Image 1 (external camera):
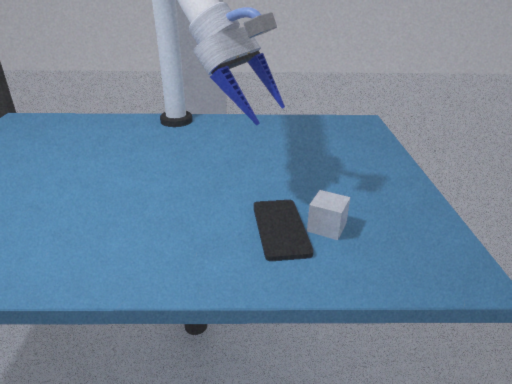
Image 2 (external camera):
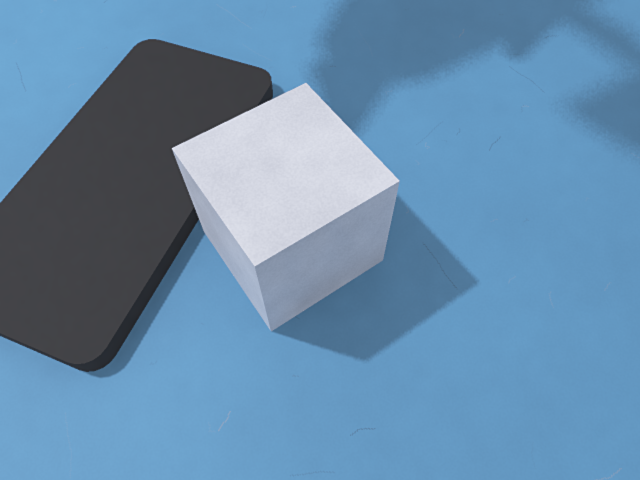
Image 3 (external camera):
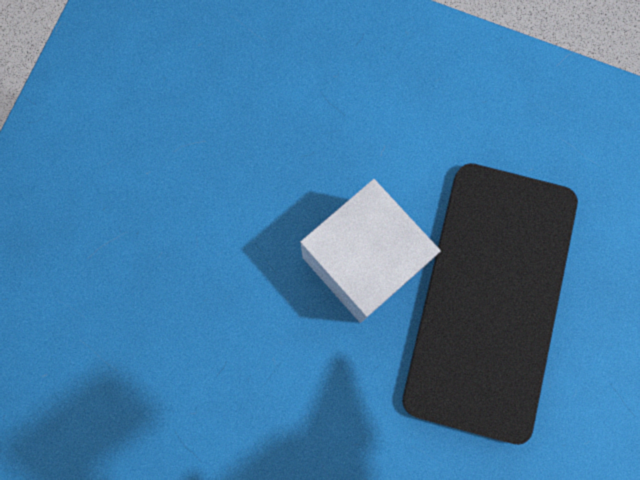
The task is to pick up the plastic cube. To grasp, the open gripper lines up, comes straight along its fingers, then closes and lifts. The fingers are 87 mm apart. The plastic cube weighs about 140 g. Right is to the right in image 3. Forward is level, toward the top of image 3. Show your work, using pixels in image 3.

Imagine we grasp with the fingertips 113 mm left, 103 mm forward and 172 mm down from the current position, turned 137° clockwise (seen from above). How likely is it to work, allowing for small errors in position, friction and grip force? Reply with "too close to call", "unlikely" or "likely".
Open fingertips: [281, 317] and [303, 180]
Their height above the table: 8 mm
Way in: clear.
Between the pads: nothing. They close 7 mm to the side of it.
Answer: unlikely
